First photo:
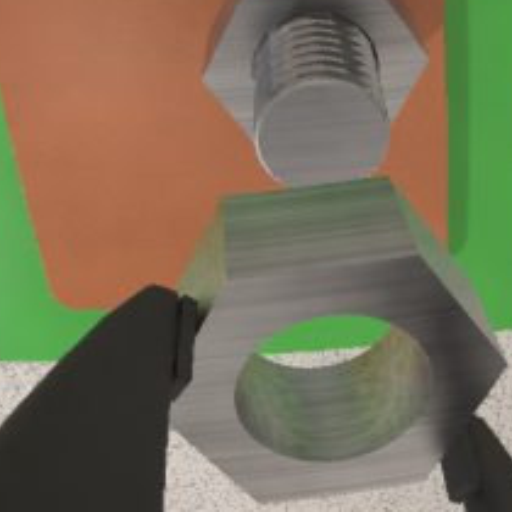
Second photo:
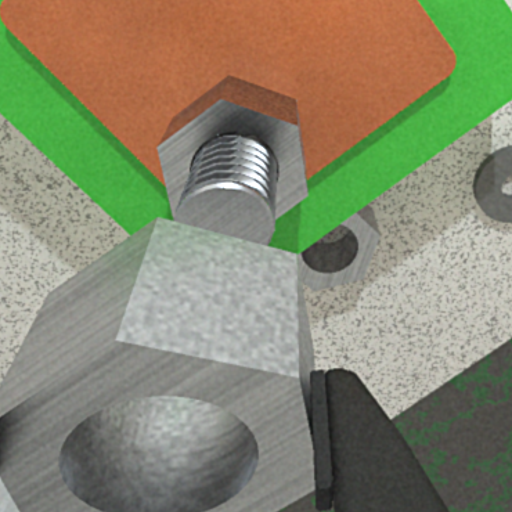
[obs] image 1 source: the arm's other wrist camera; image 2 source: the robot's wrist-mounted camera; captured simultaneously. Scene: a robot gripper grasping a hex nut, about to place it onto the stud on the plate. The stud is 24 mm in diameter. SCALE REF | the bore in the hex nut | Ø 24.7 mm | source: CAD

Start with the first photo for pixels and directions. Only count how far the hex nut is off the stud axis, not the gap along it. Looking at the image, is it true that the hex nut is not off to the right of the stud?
Yes
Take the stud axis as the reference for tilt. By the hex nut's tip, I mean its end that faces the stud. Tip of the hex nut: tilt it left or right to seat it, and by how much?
Right by 4.4°
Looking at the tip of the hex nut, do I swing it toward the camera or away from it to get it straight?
Toward
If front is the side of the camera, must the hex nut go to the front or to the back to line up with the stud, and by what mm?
To the front, 5.9 mm.
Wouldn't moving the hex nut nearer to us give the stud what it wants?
Yes
